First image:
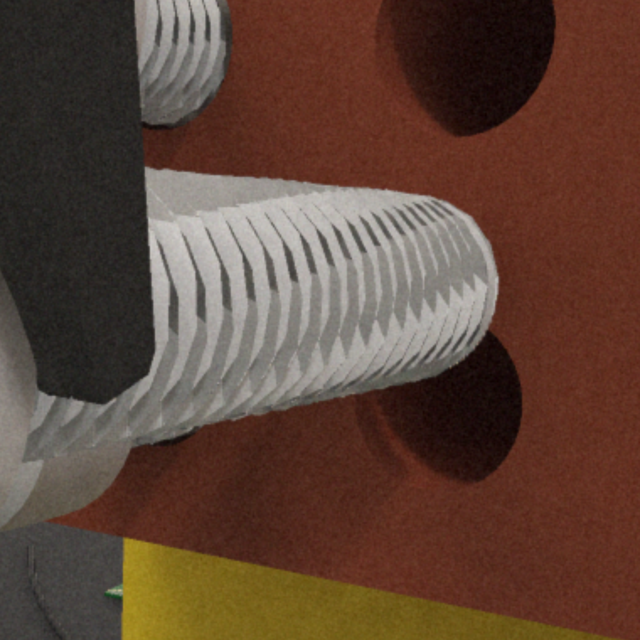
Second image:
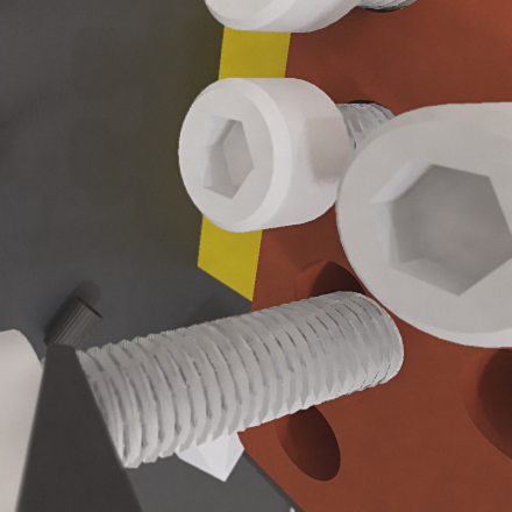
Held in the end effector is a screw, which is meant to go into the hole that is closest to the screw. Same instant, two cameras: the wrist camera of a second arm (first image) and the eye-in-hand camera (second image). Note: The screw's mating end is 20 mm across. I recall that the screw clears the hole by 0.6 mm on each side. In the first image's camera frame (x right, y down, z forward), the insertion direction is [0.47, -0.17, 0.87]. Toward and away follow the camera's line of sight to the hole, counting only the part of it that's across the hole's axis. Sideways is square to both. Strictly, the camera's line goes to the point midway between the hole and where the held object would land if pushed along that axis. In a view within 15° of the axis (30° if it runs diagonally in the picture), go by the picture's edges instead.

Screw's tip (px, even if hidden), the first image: (415, 287)
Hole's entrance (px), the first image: (435, 401)
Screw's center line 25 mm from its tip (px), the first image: (301, 294)
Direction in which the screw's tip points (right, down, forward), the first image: [0.47, -0.17, 0.87]
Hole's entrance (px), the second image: (329, 302)
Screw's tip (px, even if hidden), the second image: (360, 335)
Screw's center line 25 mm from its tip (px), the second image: (274, 359)
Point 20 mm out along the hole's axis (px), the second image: (268, 316)
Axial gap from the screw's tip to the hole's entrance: 7 mm
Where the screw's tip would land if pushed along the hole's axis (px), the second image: (381, 329)
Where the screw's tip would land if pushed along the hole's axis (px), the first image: (441, 285)
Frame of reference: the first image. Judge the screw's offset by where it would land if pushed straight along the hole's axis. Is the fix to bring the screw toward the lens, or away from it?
Away from the lens, 3 mm.
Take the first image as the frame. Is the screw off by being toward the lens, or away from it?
Toward the lens, 3 mm.
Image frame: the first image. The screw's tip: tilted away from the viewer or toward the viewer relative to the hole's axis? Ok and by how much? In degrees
0 degrees
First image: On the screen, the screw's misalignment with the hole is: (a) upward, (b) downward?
(a) upward
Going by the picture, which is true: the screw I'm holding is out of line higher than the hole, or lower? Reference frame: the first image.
higher
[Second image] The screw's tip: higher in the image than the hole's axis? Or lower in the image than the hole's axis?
Lower
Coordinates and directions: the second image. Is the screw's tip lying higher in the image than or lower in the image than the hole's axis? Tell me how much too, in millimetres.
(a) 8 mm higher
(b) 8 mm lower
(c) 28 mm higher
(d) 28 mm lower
b
